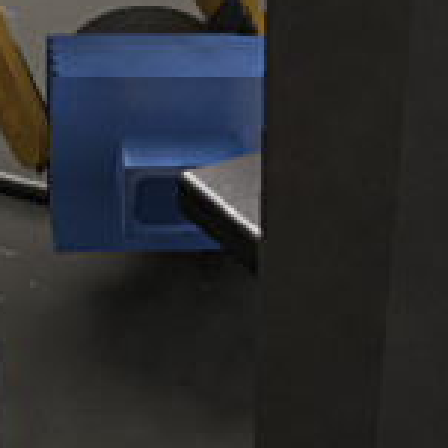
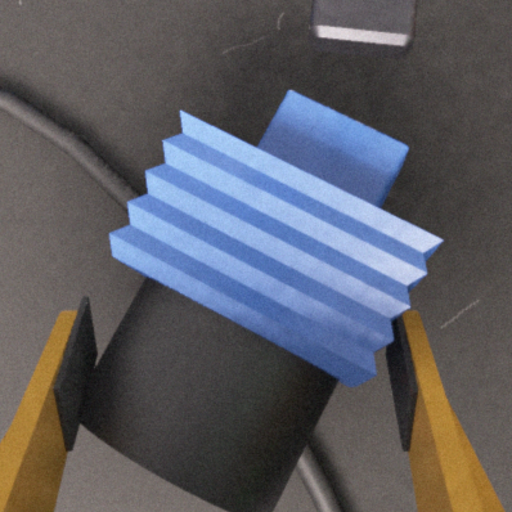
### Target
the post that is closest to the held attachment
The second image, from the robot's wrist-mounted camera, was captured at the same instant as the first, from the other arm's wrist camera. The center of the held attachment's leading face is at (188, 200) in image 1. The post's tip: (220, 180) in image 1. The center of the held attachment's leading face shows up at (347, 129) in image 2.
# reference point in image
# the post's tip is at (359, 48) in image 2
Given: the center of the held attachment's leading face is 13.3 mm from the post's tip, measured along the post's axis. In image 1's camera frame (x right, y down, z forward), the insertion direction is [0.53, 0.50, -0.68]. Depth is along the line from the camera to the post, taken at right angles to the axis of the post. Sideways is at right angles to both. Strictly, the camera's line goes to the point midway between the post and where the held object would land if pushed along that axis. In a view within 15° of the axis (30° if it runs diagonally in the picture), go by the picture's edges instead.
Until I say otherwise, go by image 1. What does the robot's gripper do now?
Swing the held attachment's tail end 14° down in the image and 17° towards the camera, pivoting on its leading end. Turn it 4° clockwise, as seen from its tail end. Shift the held attachment 7 mm up in the image and 8 mm towards the camera. Then slide it straight on.
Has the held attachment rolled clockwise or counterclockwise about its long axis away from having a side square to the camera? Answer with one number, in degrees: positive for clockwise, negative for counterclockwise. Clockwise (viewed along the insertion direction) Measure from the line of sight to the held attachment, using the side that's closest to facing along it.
-19
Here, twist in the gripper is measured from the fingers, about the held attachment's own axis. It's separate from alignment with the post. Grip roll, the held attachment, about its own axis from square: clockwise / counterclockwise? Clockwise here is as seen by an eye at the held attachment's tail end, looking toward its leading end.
Counterclockwise
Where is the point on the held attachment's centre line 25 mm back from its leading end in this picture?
(172, 151)
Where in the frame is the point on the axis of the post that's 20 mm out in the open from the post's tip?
(171, 141)
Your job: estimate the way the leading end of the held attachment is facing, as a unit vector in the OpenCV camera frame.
[0.19, 0.54, -0.82]
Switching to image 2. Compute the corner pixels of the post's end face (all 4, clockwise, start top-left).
(316, 36), (406, 46), (401, 59), (314, 50)
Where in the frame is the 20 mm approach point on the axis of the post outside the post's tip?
(350, 143)
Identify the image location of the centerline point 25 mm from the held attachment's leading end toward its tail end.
(291, 233)
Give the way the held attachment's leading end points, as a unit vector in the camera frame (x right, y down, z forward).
[0.47, -0.87, 0.17]
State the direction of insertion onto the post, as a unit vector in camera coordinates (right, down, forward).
[0.11, -0.97, 0.23]
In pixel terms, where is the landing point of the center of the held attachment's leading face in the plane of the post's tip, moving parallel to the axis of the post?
(352, 70)
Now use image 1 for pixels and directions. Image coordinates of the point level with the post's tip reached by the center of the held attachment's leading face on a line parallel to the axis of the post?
(221, 228)
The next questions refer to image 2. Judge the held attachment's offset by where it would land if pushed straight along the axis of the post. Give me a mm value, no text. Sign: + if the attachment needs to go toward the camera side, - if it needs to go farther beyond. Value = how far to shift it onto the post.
11
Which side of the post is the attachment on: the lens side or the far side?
the far side
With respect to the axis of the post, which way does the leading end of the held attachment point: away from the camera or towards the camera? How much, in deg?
1° towards
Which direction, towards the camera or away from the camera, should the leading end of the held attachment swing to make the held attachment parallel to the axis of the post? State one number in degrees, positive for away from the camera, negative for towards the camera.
1
